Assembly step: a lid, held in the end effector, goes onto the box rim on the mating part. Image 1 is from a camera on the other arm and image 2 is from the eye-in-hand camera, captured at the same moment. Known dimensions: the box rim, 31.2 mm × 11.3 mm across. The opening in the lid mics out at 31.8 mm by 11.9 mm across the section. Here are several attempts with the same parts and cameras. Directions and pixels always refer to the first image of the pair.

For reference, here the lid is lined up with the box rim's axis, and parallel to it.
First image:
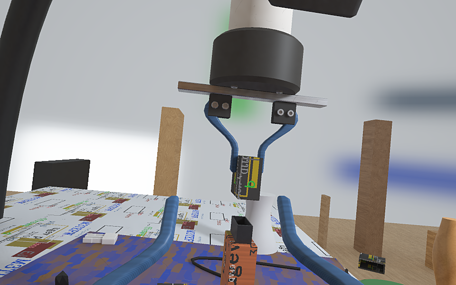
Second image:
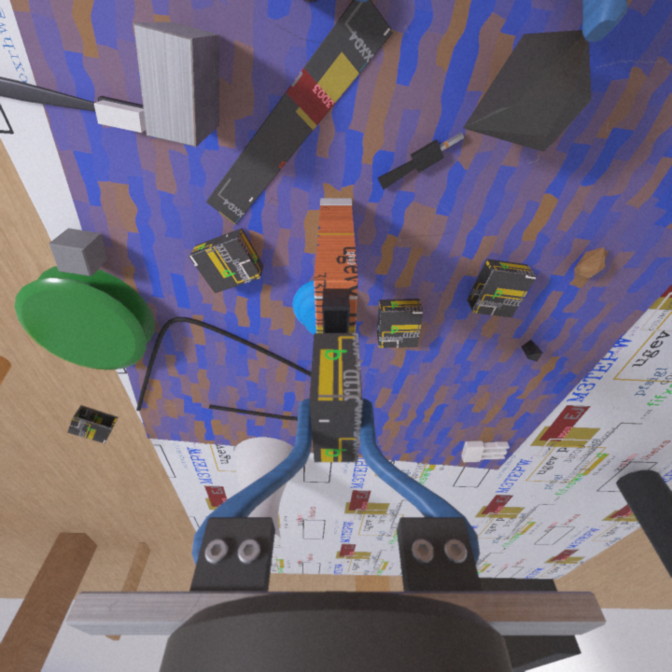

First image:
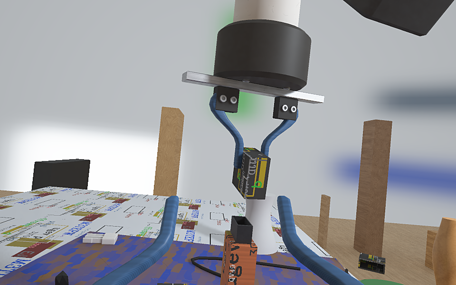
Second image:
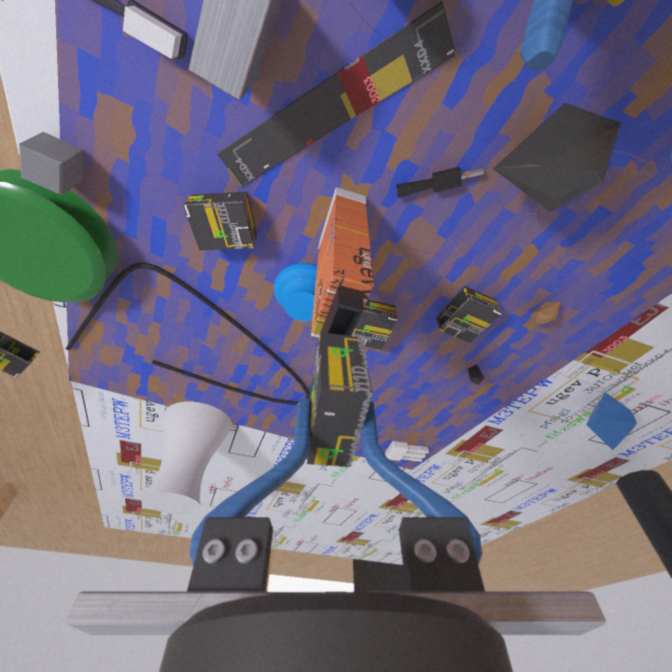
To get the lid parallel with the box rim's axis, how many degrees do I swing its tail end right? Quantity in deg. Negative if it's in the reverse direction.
-2

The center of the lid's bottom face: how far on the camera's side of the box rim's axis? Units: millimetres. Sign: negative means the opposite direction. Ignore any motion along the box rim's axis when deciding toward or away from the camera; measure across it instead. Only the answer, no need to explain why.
-0.7

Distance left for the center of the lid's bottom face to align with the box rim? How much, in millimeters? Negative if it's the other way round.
2.3

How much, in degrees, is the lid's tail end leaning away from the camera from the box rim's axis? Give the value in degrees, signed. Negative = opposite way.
-11

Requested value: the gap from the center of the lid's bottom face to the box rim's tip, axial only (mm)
22.9 mm

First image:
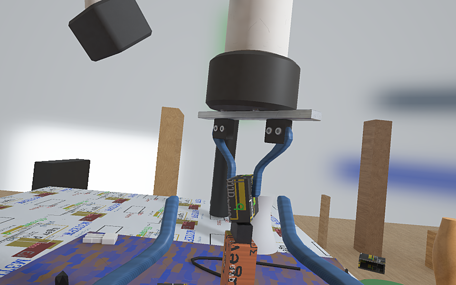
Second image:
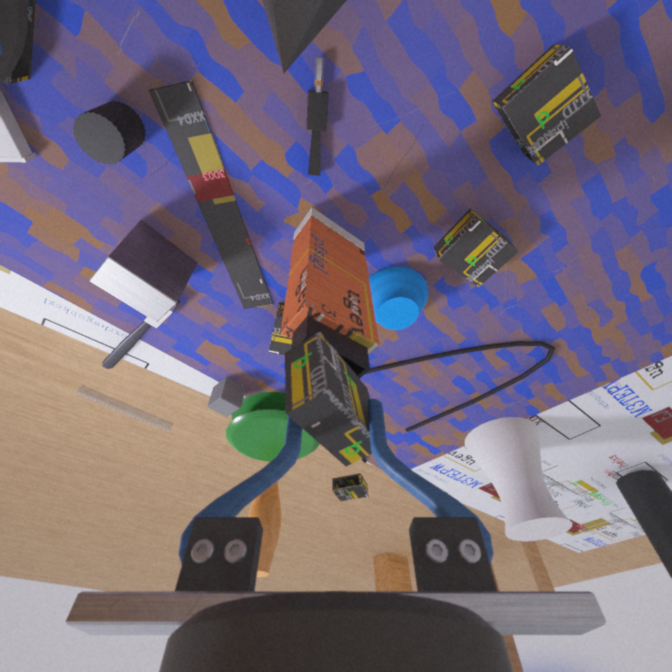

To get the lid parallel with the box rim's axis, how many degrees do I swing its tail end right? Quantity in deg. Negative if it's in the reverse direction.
9

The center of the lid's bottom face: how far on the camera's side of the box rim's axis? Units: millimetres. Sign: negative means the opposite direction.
-0.4

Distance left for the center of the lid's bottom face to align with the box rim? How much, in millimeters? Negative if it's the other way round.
2.1

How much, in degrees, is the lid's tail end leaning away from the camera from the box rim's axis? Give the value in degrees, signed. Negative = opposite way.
-1

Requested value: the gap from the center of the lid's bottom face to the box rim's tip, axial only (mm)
3.1 mm

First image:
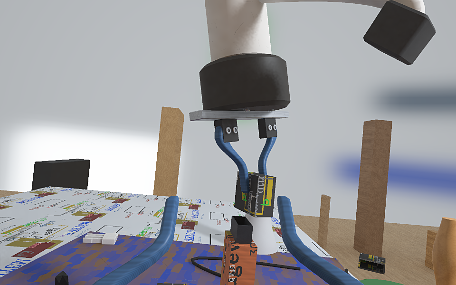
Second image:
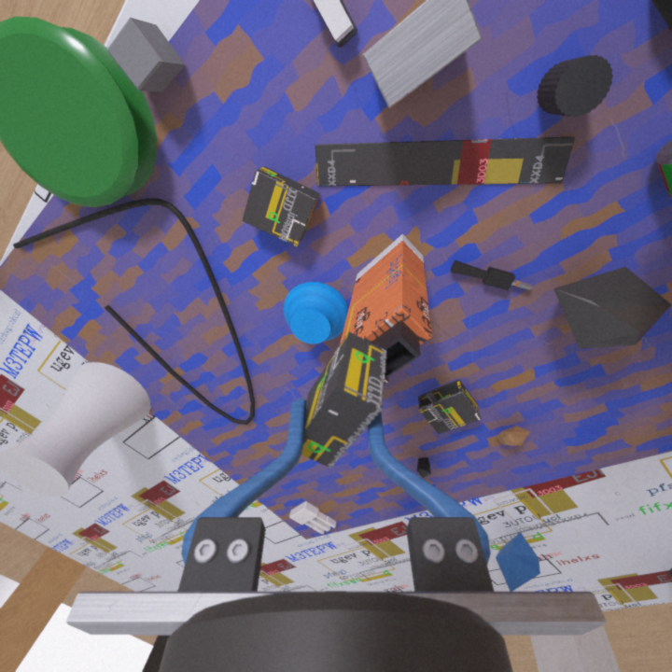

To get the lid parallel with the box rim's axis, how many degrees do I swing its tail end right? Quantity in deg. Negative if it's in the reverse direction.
0

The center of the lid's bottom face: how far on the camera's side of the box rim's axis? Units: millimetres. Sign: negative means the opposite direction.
-11.4

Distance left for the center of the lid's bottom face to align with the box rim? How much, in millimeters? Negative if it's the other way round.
7.7

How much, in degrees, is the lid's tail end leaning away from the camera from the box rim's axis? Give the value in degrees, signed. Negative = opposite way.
0

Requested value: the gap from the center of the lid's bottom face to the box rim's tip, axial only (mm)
5.2 mm
